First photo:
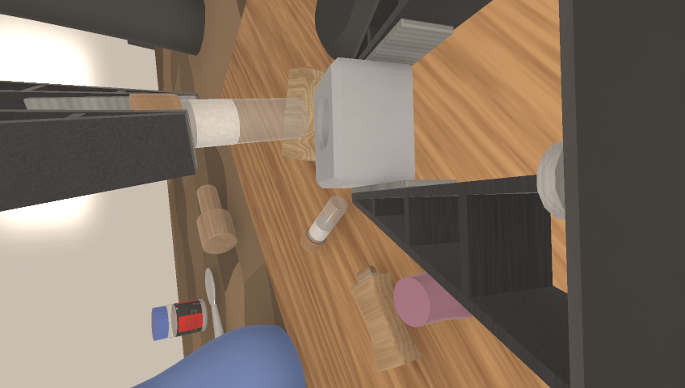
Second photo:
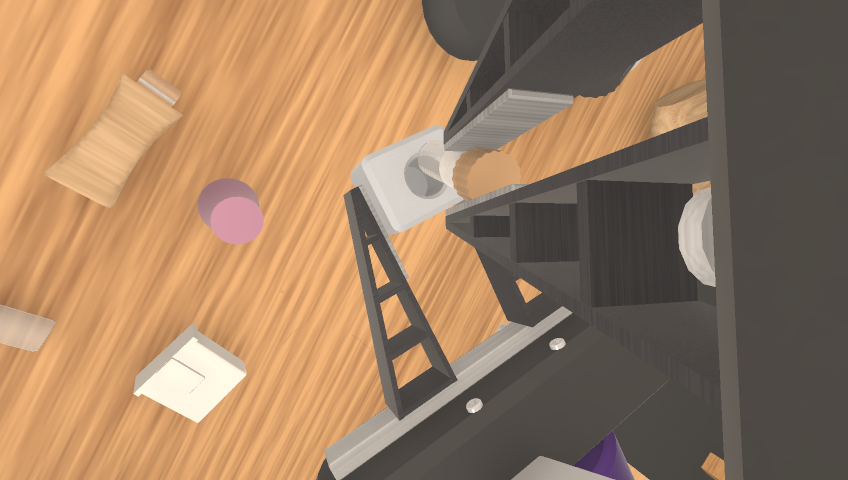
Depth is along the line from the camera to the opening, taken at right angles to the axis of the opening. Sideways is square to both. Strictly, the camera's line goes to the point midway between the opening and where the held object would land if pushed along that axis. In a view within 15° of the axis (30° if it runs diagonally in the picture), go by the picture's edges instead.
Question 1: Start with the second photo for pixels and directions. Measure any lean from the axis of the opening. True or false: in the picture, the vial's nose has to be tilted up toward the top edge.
False
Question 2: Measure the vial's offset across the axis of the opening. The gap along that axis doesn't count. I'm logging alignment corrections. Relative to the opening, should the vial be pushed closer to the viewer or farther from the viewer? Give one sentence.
It should be pushed closer to the viewer.
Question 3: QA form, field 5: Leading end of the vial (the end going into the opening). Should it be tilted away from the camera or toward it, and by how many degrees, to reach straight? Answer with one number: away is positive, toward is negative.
-11.9°
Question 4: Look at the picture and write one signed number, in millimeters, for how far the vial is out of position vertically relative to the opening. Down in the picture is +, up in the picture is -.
-3.3 mm
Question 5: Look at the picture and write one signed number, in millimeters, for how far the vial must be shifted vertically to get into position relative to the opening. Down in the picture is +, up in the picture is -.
+3.3 mm
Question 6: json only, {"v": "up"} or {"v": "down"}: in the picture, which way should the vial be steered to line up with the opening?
{"v": "down"}
